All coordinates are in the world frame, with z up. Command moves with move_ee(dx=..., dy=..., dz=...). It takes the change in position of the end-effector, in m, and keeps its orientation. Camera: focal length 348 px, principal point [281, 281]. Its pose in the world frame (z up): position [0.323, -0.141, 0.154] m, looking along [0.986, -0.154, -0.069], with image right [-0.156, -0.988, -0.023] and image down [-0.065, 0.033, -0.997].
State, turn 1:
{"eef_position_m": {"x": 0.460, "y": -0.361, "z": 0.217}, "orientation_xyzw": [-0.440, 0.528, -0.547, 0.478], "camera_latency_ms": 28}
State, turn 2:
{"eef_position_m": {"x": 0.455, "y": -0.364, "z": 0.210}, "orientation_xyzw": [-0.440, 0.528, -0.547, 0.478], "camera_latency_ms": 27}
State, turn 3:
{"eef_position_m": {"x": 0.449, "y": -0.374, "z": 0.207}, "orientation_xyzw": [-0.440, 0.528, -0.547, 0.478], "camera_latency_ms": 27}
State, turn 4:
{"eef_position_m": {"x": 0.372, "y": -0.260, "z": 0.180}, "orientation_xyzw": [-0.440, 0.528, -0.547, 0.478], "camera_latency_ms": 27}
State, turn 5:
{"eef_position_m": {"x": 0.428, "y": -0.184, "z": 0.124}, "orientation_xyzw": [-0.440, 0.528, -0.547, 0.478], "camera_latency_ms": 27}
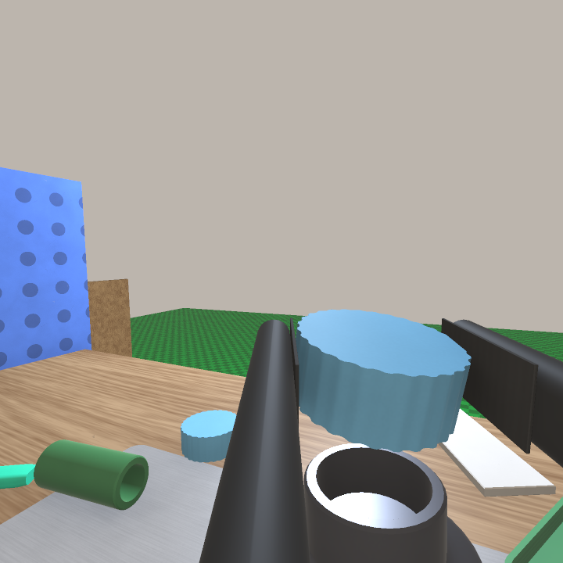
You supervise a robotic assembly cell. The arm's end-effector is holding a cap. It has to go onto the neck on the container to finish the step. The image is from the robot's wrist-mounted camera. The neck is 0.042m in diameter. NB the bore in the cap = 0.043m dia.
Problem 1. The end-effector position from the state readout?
{"x": 0.428, "y": -0.184, "z": 0.124}
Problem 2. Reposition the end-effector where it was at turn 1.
move_ee(dx=0.032, dy=-0.177, dz=0.093)
